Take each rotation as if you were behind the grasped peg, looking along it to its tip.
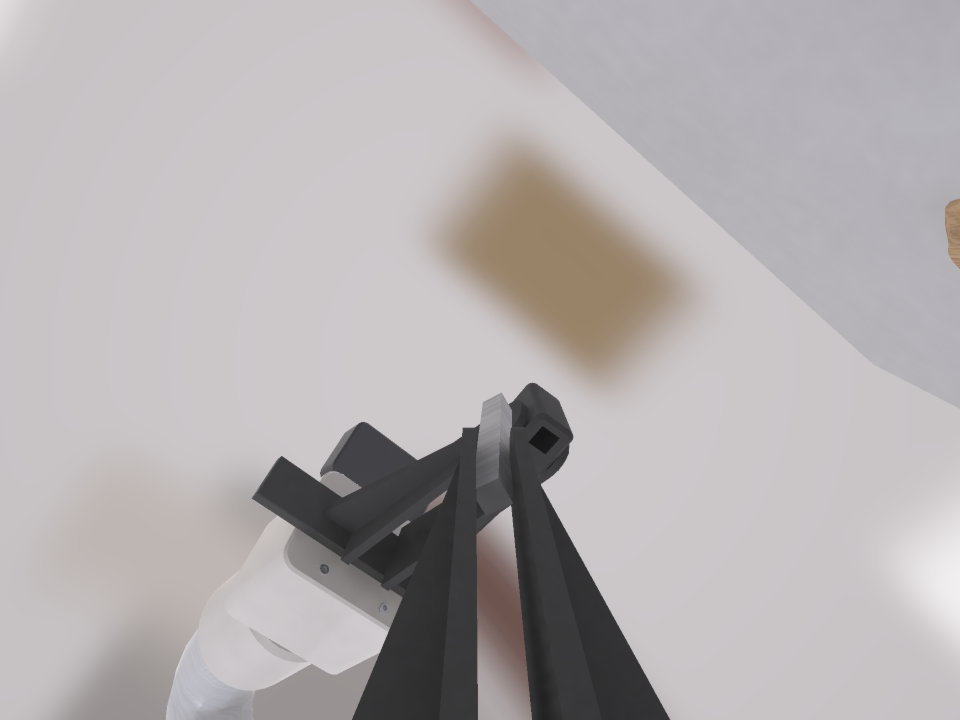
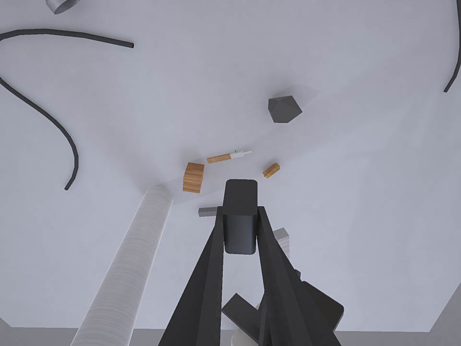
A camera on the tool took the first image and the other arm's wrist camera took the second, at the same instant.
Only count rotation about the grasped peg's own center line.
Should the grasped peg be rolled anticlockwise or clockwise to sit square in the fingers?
Clockwise

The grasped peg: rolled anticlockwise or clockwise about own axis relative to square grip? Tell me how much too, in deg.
Anticlockwise, 29.5°

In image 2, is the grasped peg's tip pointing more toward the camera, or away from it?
Toward
